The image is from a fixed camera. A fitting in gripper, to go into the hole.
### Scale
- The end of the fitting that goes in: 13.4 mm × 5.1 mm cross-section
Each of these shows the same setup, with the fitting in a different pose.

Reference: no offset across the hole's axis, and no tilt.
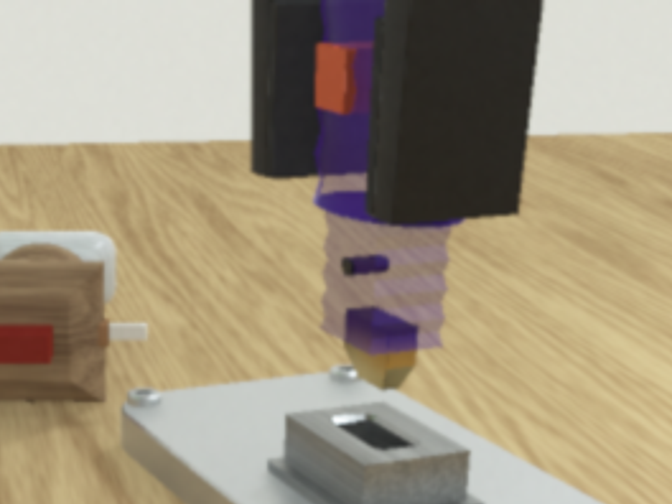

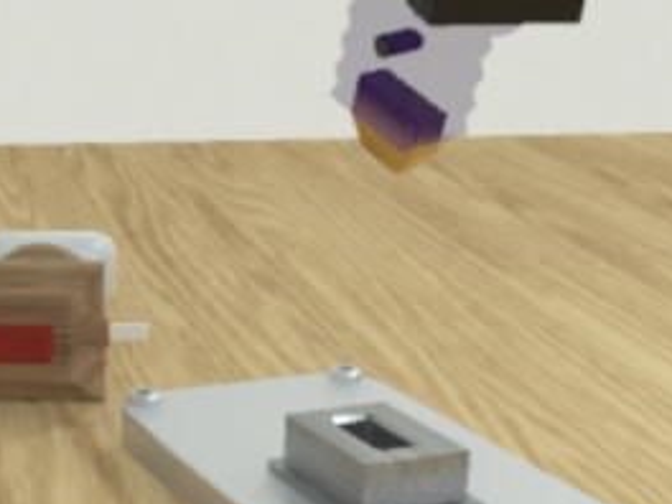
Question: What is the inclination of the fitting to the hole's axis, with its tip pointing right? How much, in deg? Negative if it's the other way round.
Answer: -10
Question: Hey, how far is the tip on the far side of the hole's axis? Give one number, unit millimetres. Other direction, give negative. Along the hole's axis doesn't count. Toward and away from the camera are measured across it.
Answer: -2
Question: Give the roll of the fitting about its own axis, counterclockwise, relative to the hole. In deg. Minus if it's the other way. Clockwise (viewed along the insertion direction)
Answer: 14
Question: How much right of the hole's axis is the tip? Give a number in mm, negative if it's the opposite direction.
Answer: -1
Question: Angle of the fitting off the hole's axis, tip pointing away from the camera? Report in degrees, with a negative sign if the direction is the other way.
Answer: 21
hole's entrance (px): [375, 431]
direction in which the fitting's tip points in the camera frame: [-0.14, 0.68, 0.72]

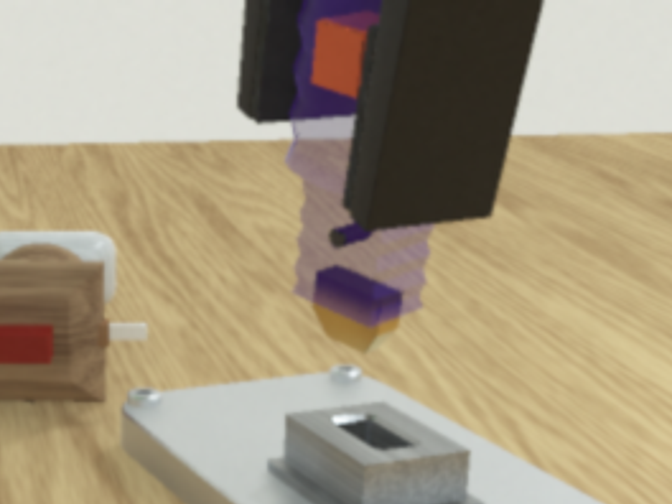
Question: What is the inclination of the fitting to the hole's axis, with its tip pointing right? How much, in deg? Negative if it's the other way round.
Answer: -4
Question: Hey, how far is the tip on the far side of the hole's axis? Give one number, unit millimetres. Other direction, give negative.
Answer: 7
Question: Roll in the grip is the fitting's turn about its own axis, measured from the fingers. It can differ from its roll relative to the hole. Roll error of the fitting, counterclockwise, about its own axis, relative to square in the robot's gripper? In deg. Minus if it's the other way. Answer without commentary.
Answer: 20
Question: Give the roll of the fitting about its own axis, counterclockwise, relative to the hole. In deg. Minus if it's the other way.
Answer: 21
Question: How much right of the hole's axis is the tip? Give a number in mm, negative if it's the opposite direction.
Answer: -4
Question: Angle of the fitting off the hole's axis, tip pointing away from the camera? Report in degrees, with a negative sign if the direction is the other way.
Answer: 9
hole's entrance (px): [375, 431]
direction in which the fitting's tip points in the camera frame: [-0.06, 0.83, 0.56]
